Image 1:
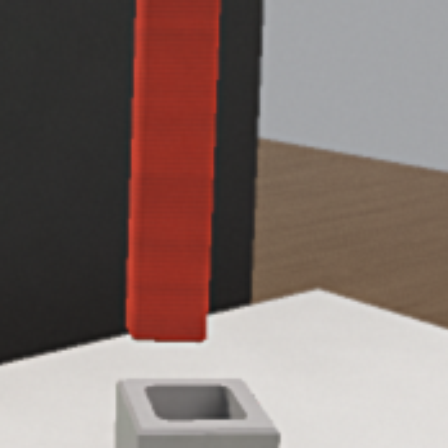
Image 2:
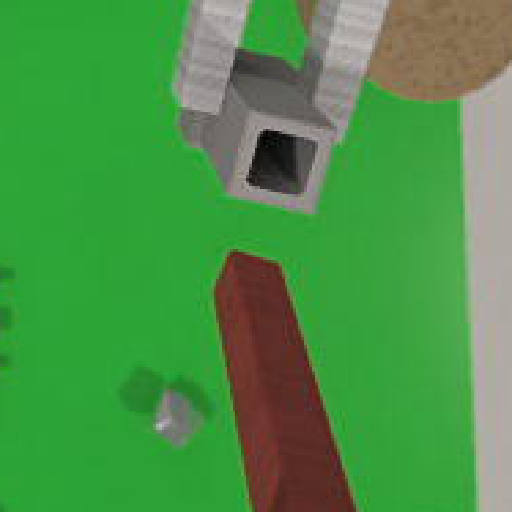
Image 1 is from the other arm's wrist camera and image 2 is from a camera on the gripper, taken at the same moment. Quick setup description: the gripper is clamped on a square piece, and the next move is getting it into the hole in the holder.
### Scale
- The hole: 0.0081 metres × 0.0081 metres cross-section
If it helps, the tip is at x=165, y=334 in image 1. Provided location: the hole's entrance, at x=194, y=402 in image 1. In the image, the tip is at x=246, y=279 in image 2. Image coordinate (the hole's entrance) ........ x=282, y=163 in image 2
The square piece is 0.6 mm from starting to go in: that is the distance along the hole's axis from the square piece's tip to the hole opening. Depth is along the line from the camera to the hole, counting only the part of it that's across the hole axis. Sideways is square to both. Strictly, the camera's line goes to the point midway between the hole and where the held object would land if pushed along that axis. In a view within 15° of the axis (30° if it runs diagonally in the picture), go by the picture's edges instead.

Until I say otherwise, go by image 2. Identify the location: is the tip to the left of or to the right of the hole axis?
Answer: Left
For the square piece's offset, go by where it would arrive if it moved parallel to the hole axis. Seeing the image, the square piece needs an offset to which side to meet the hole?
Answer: The right
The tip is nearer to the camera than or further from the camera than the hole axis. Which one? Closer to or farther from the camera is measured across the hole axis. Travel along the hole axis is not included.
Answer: Further
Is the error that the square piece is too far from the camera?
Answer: Yes
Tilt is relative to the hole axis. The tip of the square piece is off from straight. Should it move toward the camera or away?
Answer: away
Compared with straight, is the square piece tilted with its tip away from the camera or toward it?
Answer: It's tilted with its tip toward the camera.
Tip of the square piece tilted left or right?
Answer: Right
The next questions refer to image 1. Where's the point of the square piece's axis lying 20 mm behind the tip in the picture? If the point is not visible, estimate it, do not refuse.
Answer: x=172, y=142
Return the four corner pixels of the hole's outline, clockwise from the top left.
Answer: x=141, y=385, x=227, y=385, x=250, y=419, x=157, y=420
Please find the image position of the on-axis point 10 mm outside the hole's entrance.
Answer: x=199, y=295
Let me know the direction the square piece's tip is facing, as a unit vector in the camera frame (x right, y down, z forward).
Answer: [-0.02, 1.00, 0.10]
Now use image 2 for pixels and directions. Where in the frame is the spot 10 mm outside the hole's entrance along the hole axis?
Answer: x=297, y=184
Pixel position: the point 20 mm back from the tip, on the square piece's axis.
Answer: x=264, y=356
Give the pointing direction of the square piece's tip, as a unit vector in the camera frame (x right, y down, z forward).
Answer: [0.00, -0.31, 0.95]
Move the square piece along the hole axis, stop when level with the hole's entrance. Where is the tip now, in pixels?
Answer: x=245, y=277
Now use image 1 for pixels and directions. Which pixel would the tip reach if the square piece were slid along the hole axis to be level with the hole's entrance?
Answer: x=165, y=340
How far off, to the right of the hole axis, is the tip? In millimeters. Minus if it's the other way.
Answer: -3.0
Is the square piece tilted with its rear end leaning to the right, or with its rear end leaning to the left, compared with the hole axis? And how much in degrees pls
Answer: 0 deg
